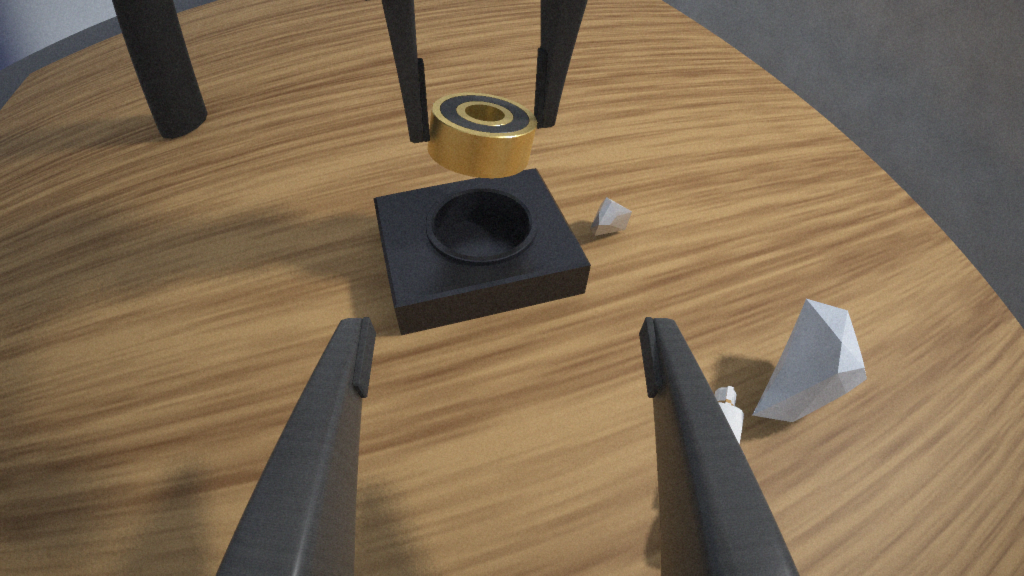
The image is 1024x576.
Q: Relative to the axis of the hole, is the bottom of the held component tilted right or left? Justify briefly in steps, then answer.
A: Bottom at (478, 151)
10 mm back along its center line: (482, 130)
If it were straight, that would be at (478, 131)
The difference has a component of 3.9 px right
At about 2.5 px/mm, that's 3.9 / 2.5 = 1.6 mm
Its tail end leans asin(1.6 / 10) = 9° that way, so its bottom points left
=> Left

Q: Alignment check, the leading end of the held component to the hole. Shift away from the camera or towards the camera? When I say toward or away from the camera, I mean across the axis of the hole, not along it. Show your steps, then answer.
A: Bottom at (478, 151), hole at (481, 220)
Gap along the axis ≈ 31.4 mm
Pushed straight in, it lands at (479, 208)
Its miss has a component of 11.8 px away from the camera
Scale that way ≈ 1.49 px/mm
Offset = 11.8 / 1.49 = 7.9 mm
=> Towards

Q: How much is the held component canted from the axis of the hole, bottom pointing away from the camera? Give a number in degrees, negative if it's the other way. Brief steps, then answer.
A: If it were straight, the held component would be seen about 55° from end-on
It's seen about 62° from end-on
Its tail end leans 62 - 55 = 7° away from the camera, so its bottom points towards the camera
=> -7

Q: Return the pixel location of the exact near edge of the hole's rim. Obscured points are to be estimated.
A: (482, 254)

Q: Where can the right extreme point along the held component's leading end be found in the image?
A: (528, 157)

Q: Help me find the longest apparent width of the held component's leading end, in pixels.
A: 102 px

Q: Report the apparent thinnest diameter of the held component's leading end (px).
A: 47 px

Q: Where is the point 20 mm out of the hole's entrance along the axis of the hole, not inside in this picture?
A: (480, 184)
